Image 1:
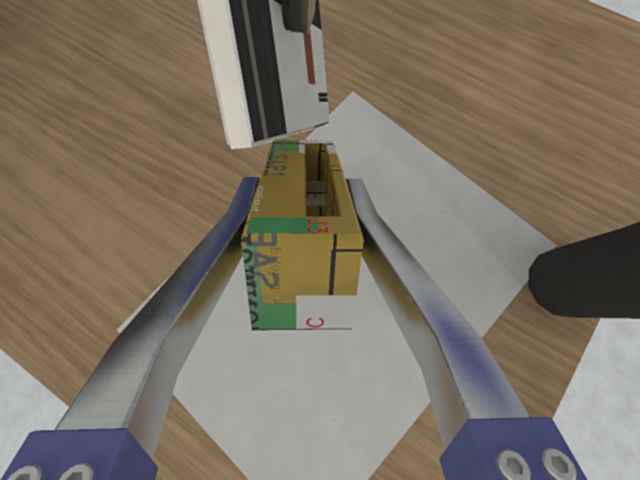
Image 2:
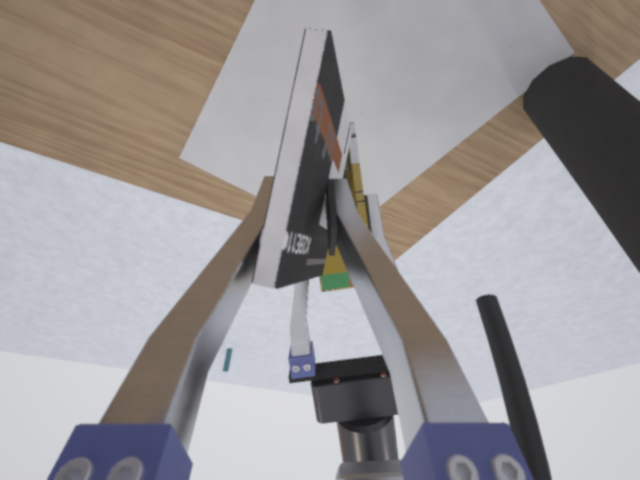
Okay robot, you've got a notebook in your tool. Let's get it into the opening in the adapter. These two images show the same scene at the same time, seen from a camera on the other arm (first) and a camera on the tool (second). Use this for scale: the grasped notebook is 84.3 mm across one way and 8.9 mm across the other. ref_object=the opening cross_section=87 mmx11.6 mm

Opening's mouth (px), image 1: (318, 169)
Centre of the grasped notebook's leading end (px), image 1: (292, 133)
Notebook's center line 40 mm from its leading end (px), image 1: (277, 18)
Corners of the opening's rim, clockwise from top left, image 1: (304, 141), (325, 142), (341, 215), (305, 215)
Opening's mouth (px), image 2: (347, 201)
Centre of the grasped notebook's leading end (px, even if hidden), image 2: (330, 203)
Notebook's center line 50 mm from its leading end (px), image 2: (313, 183)
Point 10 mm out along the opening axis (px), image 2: (348, 201)
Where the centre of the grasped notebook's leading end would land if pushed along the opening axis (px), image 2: (329, 204)
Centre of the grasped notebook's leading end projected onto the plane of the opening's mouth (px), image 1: (293, 168)
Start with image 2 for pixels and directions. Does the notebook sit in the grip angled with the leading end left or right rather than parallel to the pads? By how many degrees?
Right, 12.8°
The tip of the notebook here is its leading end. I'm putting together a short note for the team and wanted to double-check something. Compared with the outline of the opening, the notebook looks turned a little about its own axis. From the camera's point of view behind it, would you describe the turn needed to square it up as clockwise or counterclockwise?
Counterclockwise
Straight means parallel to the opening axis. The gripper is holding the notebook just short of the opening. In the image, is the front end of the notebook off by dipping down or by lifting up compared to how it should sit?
down
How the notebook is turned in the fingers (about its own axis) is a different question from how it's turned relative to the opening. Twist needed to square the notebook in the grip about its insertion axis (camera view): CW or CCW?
CCW
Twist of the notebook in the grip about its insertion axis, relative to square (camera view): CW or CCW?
CW
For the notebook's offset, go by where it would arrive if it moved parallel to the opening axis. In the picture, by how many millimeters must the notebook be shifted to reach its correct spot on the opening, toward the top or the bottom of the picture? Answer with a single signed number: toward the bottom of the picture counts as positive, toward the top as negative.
-1.5 mm
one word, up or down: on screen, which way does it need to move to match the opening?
up
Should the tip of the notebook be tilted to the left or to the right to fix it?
The tip should be tilted to the left.
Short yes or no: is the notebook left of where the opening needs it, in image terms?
Yes
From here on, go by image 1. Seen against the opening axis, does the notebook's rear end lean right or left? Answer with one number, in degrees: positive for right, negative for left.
-7.4
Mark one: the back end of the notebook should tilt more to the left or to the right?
right
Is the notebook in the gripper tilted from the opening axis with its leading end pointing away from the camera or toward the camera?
Toward
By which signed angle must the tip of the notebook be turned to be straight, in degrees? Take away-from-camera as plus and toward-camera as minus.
+10.0°
